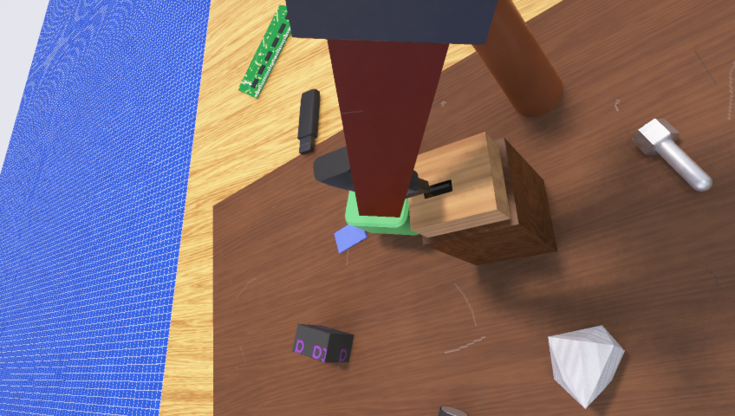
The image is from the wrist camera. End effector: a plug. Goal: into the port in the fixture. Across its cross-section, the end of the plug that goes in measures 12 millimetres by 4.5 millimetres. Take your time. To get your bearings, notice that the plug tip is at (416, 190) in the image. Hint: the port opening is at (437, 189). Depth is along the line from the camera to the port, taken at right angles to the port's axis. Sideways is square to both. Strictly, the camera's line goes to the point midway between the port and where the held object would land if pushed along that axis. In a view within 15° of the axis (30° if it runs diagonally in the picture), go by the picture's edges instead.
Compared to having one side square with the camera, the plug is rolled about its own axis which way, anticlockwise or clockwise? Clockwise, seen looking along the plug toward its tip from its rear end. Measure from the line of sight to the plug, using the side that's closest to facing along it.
Anticlockwise
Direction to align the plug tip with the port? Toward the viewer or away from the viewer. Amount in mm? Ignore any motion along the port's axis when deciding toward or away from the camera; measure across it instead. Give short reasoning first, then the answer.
Tip at (416, 190), port at (437, 189)
Gap along the axis ≈ 6.4 mm
Pushed straight in, it lands at (424, 194)
Its miss has a component of 8.8 px away from the viewer
Scale that way ≈ 2.06 px/mm
Offset = 8.8 / 2.06 = 4.3 mm
Answer: Toward, 4.3 mm
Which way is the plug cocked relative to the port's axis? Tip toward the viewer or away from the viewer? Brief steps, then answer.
Tip at (416, 190)
50 mm back along its center line: (336, 165)
If it were straight, that would be at (335, 144)
The difference has a component of 10.2 px toward the viewer
At about 2.23 px/mm, that's 10.2 / 2.23 = 4.6 mm
Its rear end leans asin(4.6 / 50) = 5° that way, so its tip points away from the viewer
Answer: Away
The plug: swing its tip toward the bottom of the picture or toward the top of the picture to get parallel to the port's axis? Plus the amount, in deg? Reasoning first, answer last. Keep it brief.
Tip at (416, 190)
50 mm back along its center line: (336, 165)
If it were straight, that would be at (335, 144)
The difference has a component of 17.5 px toward the bottom of the picture
At about 3.24 px/mm, that's 17.5 / 3.24 = 5.4 mm
Its rear end leans asin(5.4 / 50) = 6° that way, so its tip points toward the top of the picture
Answer: Down, 6 deg
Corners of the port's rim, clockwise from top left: (423, 187), (451, 179), (452, 191), (424, 199)
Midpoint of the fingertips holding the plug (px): (380, 187)
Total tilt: 8 deg
